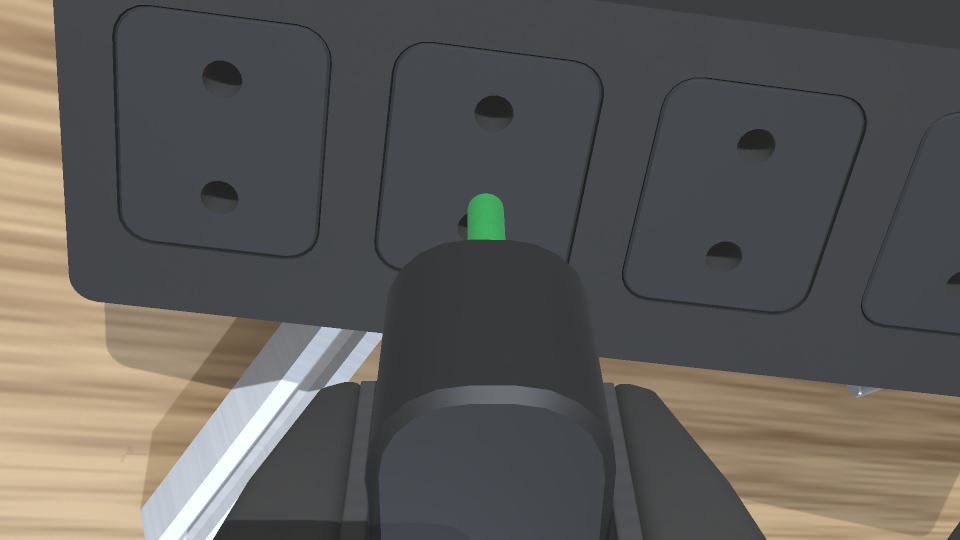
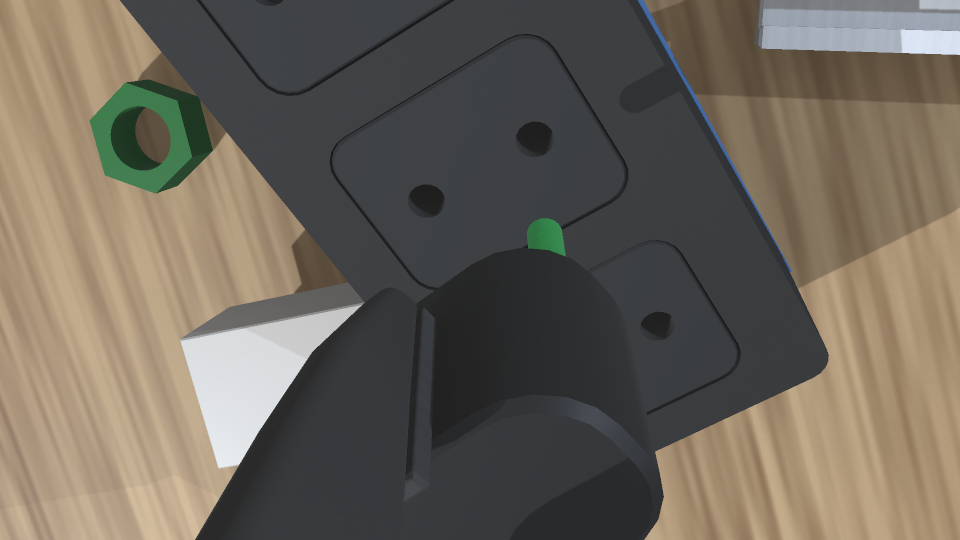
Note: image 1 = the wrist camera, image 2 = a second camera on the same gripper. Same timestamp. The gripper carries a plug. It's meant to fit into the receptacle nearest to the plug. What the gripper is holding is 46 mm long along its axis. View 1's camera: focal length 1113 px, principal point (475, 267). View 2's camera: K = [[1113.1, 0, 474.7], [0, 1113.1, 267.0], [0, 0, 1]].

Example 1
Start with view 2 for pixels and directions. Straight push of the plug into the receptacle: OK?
Not yet. Roll the plug 7 degrees clockwise, as seen from its rear end. Then push it straight in.
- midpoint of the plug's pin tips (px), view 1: (484, 274)
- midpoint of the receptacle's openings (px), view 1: (484, 172)
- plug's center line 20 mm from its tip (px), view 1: (486, 367)
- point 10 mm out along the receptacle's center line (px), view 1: (485, 203)
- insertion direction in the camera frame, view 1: [-0.01, -0.51, 0.86]
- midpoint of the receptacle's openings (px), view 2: (479, 170)
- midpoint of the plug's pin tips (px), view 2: (484, 273)
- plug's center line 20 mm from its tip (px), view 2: (486, 367)
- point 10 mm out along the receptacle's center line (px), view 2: (480, 201)
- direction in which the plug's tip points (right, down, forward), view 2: [-0.01, -0.51, 0.86]
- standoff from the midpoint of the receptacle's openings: 29.1 mm
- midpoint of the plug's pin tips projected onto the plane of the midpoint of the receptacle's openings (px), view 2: (482, 172)
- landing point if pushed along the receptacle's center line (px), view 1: (481, 172)

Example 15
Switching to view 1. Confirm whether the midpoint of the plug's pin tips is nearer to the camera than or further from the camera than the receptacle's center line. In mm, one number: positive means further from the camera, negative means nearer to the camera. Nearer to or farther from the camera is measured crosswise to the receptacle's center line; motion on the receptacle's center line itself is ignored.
0.1

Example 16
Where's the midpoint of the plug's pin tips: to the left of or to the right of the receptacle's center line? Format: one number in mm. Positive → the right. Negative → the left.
-0.4

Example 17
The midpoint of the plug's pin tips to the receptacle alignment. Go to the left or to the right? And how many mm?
0.4 mm right
